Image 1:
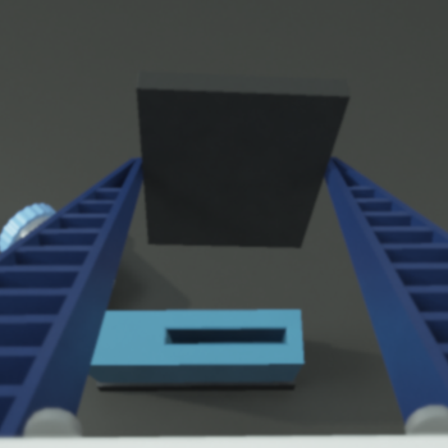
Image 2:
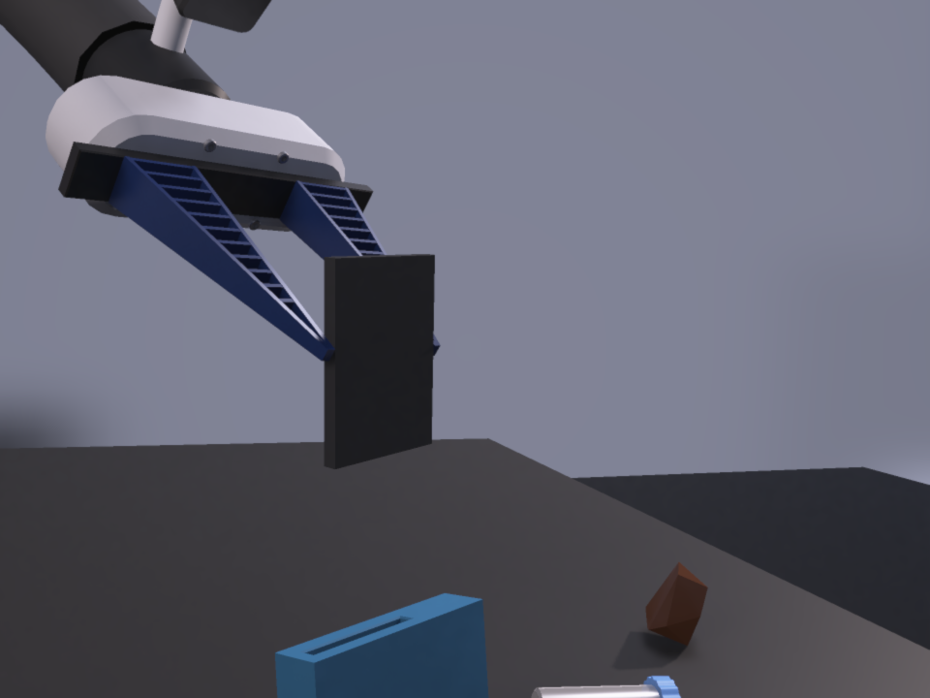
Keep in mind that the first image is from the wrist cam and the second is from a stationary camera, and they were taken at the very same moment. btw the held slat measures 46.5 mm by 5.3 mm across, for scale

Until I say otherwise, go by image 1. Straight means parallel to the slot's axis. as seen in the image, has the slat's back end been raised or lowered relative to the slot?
it's been raised.
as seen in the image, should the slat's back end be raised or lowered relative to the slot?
it should be lowered.
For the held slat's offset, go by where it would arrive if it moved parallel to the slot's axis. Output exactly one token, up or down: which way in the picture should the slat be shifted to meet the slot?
down
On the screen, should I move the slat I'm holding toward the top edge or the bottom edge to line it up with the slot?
bottom
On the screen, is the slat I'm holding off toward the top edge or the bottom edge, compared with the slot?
top
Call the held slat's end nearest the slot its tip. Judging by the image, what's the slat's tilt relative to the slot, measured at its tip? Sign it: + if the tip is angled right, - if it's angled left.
-4°
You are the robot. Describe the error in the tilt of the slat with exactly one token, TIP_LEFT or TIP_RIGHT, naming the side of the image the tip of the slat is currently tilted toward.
TIP_LEFT
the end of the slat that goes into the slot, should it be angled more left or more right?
right
